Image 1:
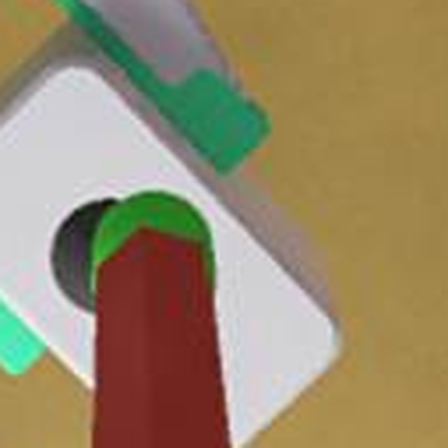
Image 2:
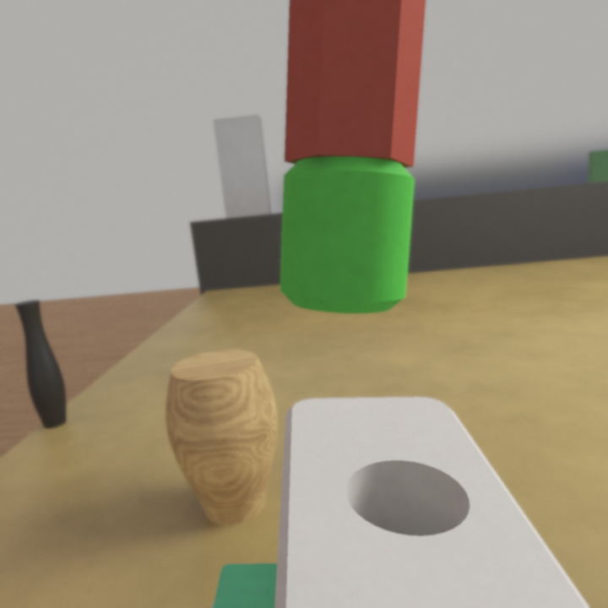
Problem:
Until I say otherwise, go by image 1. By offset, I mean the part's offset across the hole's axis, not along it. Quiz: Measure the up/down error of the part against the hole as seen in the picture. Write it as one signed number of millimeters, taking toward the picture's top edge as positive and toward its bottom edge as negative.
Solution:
+4 mm

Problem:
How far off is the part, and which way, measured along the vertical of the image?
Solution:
4 mm toward the top

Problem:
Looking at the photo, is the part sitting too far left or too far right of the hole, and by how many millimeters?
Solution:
Too far right, 4 mm

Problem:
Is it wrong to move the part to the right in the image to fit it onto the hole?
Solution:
Yes

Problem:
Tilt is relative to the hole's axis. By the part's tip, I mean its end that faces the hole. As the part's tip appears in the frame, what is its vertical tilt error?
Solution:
Tip tilted up

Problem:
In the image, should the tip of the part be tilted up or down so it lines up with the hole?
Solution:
down
